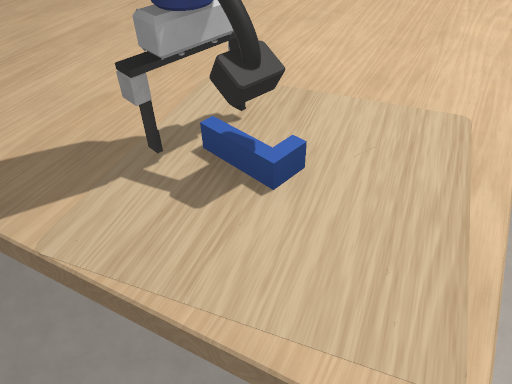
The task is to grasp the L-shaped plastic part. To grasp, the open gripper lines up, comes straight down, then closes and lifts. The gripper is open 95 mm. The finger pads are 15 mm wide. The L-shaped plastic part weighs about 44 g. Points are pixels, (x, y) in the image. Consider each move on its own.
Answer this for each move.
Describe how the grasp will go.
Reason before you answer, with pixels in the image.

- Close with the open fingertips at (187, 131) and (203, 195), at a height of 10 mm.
Way in: clear.
Between the pads: nothing. They close 4 mm to the side of it.
Answer: The fingers miss it, and close on air.

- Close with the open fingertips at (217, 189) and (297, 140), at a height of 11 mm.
Way in: clear.
The fingers overlap it by 17 mm from their tips.
Width at the pads: 15 mm
Once gripped, the pads press on it head-on.
Weight: about 44 g
Center of mass: (252, 152), 13 mm horizontally from the middle of where it's gripped
The pads can hold that.
Answer: It's held firmly, and lifts cleanly.

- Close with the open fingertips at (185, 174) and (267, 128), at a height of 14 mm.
Way in: clear.
The fingers overlap it by 14 mm from their tips.
Width at the pads: 16 mm
Once gripped, the pads press on it head-on.
Weight: about 44 g
Center of mass: (252, 152), 18 mm horizontally from the middle of where it's gripped
The pads can hold that.
Answer: It's held firmly, and lifts cleanly.
